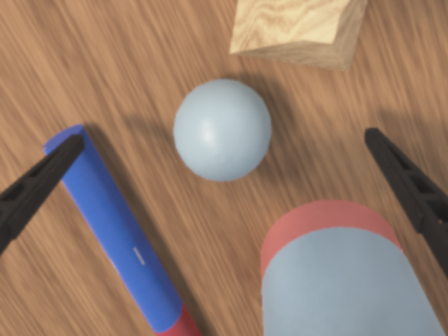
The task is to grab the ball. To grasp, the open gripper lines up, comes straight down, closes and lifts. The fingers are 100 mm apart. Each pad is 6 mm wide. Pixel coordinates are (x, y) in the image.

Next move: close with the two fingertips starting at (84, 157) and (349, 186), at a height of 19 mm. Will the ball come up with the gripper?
No.
